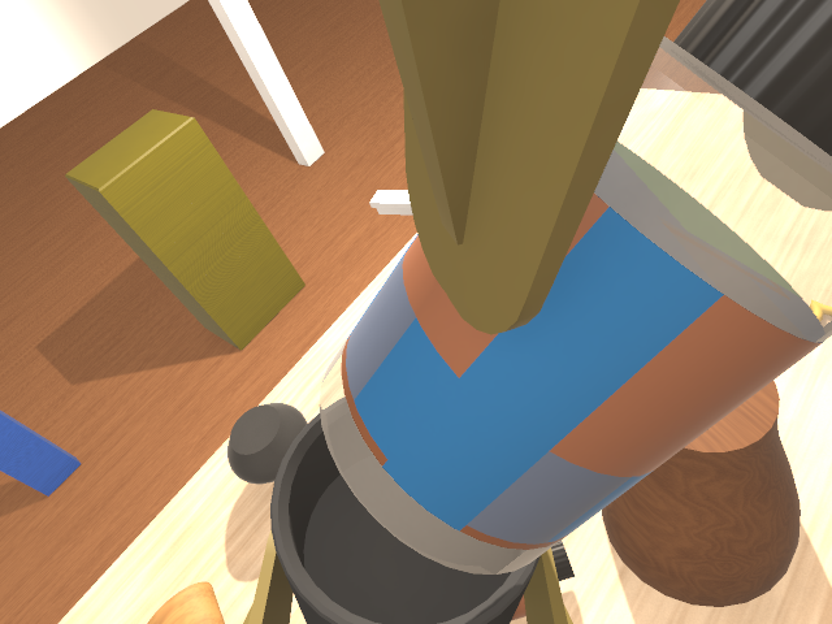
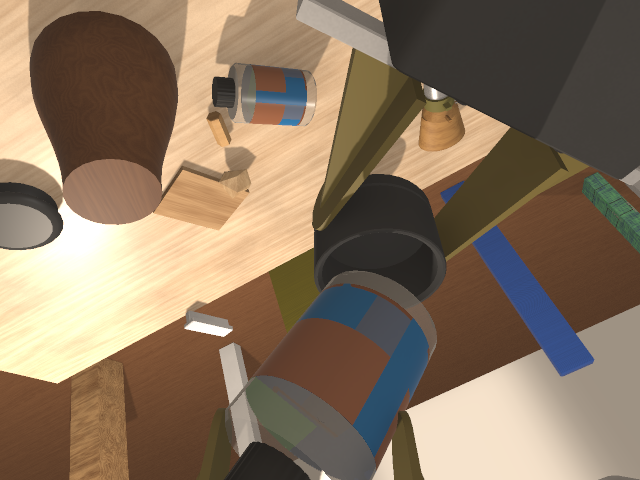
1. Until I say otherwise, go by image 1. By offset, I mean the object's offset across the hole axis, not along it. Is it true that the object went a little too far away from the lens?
No
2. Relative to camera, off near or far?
Near
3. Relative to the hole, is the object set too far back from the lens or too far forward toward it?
Too far forward toward the lens, 2.5 mm.
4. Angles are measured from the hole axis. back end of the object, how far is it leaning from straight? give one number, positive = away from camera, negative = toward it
+12°
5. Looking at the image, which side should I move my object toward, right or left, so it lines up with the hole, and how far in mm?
Left, 4.1 mm
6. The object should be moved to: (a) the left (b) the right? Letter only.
a
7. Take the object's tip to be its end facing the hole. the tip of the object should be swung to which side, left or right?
right
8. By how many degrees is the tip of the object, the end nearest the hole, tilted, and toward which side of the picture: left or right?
29° to the left
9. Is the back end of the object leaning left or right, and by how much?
Right, 29°
